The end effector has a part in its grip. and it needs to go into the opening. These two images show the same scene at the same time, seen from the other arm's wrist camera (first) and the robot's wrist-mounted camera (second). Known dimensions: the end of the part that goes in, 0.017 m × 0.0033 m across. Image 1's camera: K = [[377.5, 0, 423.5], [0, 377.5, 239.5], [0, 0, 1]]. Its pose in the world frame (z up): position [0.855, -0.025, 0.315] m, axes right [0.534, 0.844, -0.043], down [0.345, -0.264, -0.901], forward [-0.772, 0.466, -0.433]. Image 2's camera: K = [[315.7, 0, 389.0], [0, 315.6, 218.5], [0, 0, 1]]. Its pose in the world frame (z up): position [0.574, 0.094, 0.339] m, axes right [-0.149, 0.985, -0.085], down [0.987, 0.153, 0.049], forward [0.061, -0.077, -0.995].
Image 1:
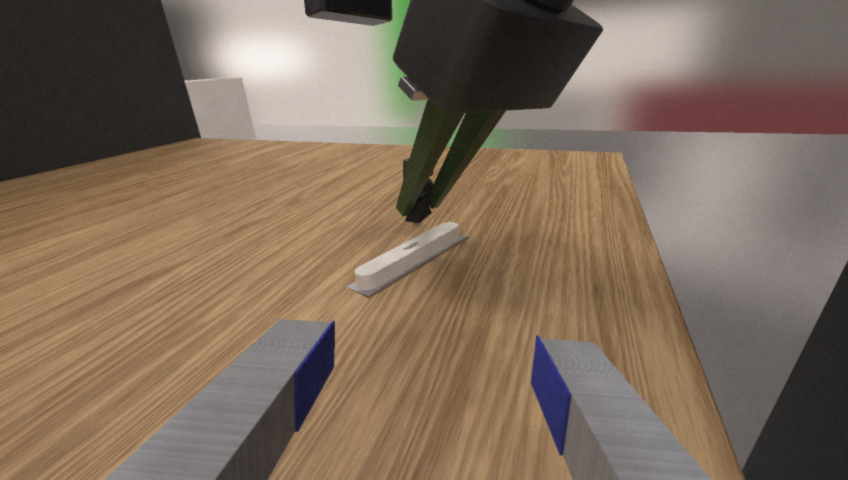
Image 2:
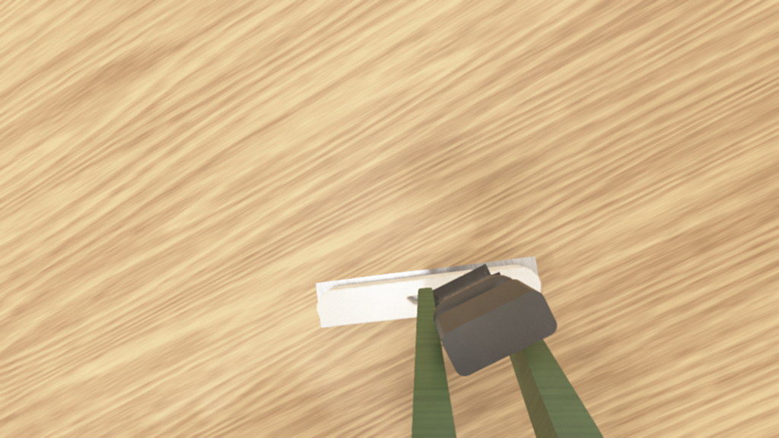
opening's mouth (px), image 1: (412, 245)
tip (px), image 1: (418, 226)
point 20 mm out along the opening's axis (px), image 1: (409, 221)
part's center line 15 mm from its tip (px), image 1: (418, 209)
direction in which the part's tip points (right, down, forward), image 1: [-0.01, 0.93, 0.38]
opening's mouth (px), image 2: (425, 299)
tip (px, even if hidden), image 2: (458, 285)
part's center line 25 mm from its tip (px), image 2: (471, 301)
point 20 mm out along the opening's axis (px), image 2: (426, 309)
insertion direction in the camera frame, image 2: [0.10, 0.04, 0.99]
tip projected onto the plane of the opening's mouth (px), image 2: (456, 282)
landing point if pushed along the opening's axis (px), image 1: (420, 236)
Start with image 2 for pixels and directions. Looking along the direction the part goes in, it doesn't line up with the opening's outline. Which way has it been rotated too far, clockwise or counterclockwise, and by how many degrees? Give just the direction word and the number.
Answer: counterclockwise 19
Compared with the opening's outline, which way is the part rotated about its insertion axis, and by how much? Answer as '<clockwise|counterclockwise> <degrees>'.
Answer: counterclockwise 19
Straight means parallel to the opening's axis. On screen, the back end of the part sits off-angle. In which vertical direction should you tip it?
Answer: Up
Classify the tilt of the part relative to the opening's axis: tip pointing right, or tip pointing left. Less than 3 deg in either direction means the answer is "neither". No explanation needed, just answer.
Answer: left
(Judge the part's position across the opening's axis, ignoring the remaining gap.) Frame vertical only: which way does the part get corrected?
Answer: Toward the bottom
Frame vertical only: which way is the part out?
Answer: Toward the top
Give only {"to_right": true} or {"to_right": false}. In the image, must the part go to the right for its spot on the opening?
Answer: {"to_right": false}
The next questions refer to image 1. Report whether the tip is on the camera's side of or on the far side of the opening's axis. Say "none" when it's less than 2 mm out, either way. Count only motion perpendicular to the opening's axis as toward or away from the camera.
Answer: far side
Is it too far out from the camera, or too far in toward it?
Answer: Too far out from the camera, 16 mm.
